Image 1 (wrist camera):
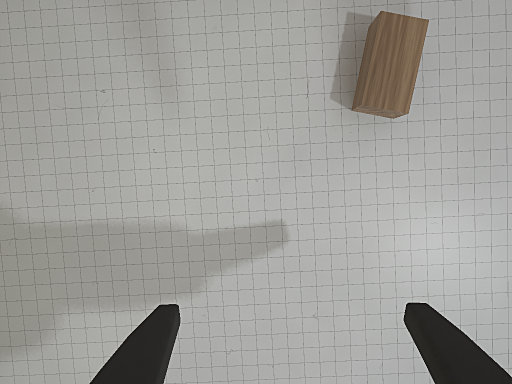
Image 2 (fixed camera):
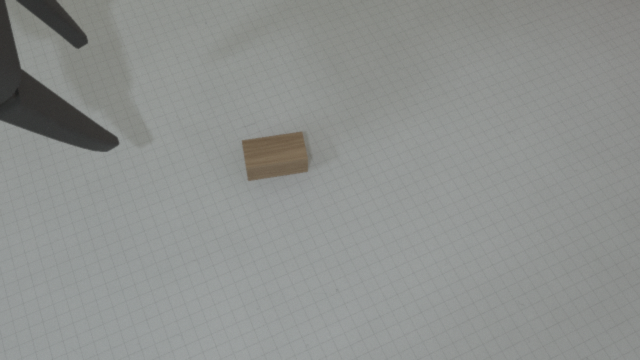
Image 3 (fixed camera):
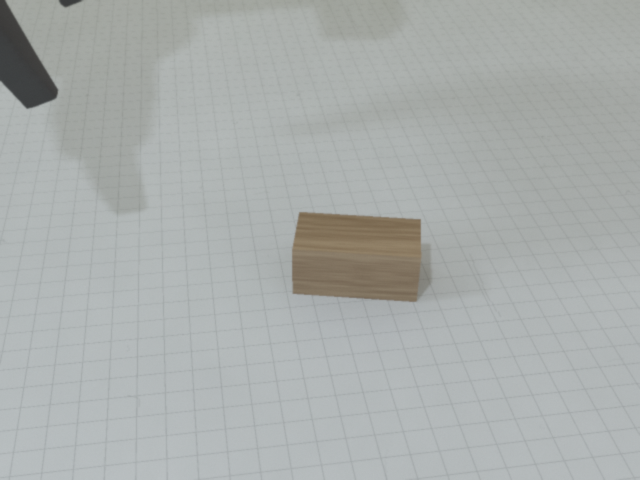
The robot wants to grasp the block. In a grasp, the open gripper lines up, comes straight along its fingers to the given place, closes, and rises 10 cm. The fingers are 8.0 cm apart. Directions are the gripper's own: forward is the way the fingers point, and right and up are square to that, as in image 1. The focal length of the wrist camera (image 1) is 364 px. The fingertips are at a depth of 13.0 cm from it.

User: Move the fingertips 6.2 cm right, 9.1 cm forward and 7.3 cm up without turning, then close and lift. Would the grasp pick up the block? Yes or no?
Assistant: Yes

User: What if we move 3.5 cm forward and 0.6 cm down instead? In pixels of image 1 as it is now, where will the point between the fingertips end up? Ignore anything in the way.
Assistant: [285, 268]

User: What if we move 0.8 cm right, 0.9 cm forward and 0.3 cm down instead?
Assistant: [309, 300]

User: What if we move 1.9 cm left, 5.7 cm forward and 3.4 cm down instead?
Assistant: [245, 285]

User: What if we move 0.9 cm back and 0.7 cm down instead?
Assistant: [293, 346]

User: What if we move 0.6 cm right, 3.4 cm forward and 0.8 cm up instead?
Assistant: [300, 243]

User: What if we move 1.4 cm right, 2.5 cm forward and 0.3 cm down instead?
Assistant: [321, 276]

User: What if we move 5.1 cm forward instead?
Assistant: [283, 238]

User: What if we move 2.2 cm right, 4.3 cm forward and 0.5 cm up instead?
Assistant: [333, 236]
